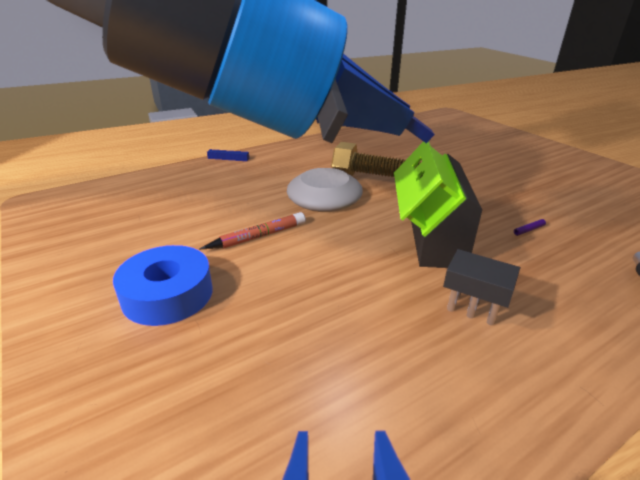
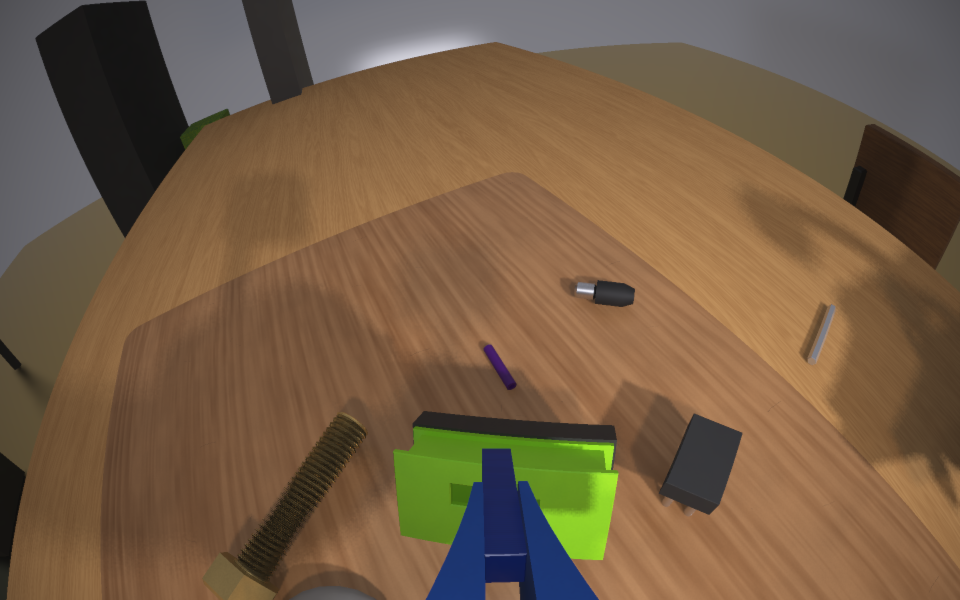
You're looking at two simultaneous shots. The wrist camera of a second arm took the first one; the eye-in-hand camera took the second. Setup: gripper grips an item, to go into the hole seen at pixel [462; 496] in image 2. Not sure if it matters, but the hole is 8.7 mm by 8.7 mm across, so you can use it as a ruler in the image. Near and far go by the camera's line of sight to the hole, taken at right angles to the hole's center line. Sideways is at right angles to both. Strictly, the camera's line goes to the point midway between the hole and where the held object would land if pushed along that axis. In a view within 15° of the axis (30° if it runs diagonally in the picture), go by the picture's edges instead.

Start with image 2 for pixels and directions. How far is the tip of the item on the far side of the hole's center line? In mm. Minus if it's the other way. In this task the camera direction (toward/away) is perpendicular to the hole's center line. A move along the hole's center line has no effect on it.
-26
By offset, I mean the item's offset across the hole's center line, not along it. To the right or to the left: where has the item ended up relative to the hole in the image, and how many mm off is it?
To the right, 5 mm
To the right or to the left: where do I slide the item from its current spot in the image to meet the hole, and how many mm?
To the left, 5 mm
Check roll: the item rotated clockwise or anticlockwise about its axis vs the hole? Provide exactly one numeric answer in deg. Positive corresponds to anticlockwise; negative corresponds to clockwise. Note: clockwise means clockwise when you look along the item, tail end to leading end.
0.6
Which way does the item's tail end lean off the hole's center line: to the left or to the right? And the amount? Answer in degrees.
12.0° right
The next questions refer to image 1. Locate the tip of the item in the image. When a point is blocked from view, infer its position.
(429, 136)
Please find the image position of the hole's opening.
(417, 163)
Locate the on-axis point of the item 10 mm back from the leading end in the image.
(418, 129)
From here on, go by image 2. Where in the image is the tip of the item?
(496, 460)
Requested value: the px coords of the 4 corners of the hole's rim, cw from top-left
(450, 484), (475, 487), (475, 508), (450, 504)
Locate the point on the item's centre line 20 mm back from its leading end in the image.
(499, 499)
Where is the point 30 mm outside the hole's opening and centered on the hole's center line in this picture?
(436, 551)
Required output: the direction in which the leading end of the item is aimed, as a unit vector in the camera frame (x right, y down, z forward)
[-0.01, -0.14, 0.99]
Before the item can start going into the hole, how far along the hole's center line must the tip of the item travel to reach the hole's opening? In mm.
12 mm
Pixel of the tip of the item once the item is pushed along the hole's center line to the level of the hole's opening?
(503, 442)
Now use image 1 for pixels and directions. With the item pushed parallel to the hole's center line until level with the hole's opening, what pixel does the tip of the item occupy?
(441, 146)
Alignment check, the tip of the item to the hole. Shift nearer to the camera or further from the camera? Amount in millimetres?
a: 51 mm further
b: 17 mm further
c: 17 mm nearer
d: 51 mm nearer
b
